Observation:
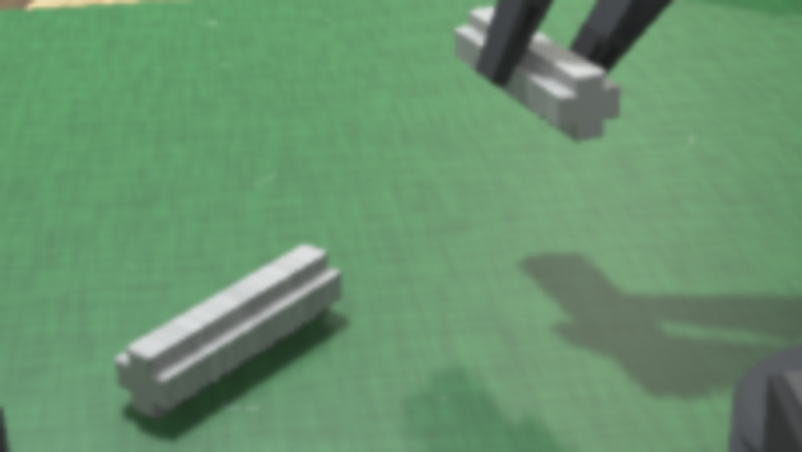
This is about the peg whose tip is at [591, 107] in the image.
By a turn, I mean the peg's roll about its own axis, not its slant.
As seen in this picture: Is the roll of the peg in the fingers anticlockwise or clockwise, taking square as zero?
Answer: anticlockwise
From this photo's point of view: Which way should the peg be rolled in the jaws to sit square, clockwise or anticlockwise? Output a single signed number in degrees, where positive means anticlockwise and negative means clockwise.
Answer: -31
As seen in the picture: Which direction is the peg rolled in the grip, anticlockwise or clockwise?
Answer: anticlockwise
